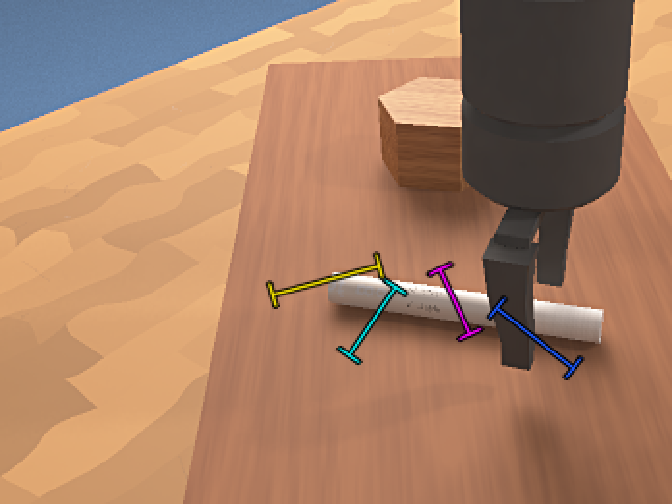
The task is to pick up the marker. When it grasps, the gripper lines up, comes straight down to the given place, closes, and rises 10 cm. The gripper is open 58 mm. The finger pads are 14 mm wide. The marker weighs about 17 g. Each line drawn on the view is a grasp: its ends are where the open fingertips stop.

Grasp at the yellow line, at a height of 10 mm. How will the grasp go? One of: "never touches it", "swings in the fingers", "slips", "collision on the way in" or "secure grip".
slips
